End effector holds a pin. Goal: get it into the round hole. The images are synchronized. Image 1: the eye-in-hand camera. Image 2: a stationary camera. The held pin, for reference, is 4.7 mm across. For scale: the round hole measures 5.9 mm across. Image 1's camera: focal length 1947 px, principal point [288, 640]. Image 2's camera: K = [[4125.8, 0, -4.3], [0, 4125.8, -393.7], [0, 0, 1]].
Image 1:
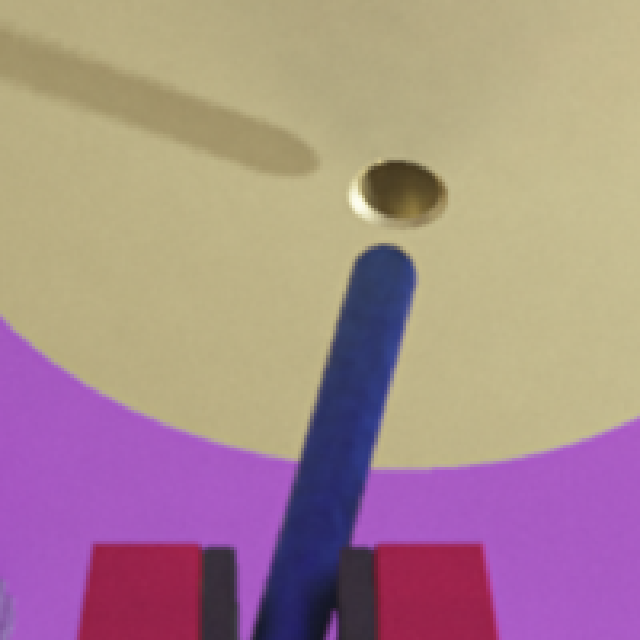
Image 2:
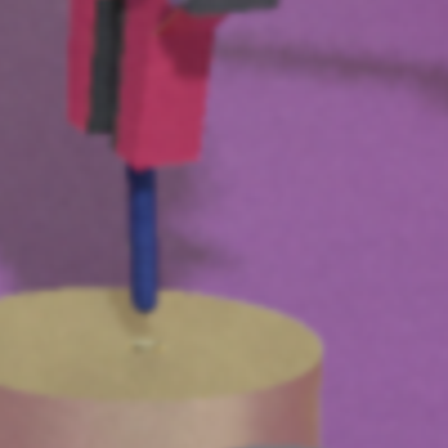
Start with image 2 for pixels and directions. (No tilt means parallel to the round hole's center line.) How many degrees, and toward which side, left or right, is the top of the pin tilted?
3.1 degrees, left
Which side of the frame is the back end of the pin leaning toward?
Left
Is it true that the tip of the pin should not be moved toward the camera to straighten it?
Yes
